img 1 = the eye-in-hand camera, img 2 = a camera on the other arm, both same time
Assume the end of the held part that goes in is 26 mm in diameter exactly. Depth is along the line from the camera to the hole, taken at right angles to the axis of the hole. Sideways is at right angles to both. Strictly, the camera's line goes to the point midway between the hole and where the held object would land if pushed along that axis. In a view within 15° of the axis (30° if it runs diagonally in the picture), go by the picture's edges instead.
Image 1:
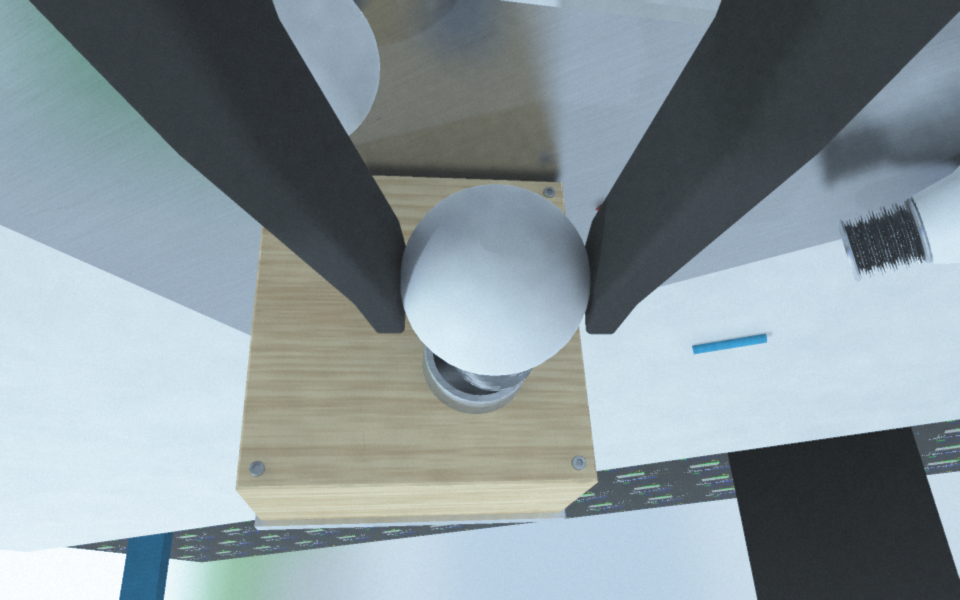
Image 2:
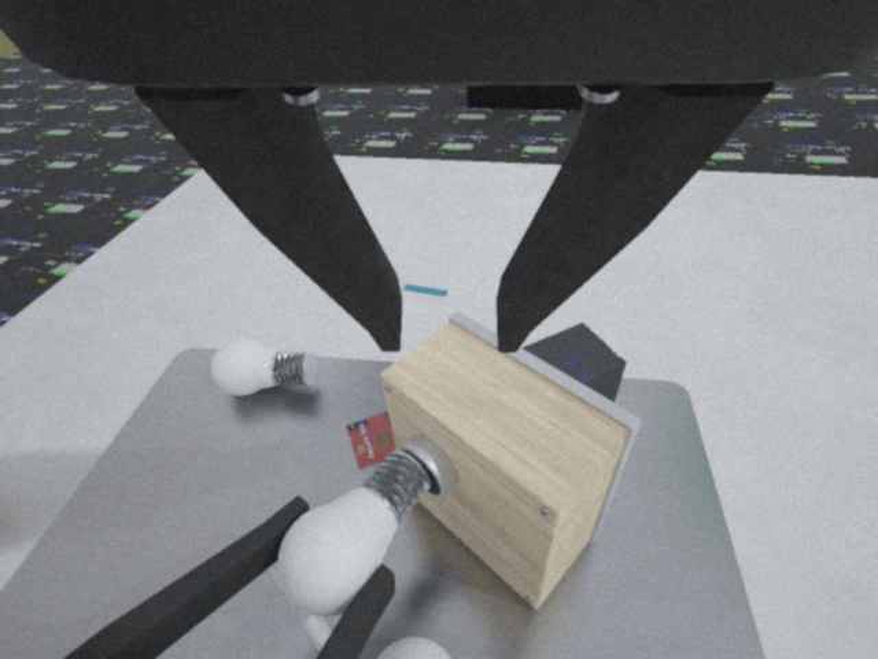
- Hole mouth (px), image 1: (478, 351)
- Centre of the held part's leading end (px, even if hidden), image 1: (494, 350)
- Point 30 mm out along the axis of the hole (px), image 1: (493, 307)
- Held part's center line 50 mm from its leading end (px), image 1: (495, 286)
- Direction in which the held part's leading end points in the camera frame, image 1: [0.02, 0.36, 0.93]
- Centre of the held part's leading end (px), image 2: (410, 469)
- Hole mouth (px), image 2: (420, 472)
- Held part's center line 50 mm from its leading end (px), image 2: (337, 551)
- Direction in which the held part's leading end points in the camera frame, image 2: [0.59, -0.51, 0.63]
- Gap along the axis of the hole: 2.2 mm
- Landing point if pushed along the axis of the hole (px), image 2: (414, 466)
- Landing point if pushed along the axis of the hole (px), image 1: (493, 353)

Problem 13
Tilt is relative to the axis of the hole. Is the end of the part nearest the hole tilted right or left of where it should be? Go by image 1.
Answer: right

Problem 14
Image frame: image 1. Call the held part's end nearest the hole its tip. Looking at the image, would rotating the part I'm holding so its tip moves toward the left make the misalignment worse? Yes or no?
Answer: No

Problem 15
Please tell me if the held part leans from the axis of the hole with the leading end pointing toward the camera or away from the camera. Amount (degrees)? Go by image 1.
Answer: Away, 8°

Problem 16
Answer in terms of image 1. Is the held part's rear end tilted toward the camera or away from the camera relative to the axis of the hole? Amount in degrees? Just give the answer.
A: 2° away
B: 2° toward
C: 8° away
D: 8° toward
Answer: D

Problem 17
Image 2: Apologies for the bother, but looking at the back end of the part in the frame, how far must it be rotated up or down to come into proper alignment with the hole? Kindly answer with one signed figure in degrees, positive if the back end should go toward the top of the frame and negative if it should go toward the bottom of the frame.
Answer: +6°

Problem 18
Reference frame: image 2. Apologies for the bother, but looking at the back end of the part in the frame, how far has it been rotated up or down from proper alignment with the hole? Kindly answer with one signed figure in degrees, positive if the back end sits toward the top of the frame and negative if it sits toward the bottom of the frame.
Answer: -6°

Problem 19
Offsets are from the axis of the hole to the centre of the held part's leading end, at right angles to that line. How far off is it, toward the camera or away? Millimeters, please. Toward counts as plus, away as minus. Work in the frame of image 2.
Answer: -1.6 mm

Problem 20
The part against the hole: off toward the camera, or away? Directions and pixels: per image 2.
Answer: away
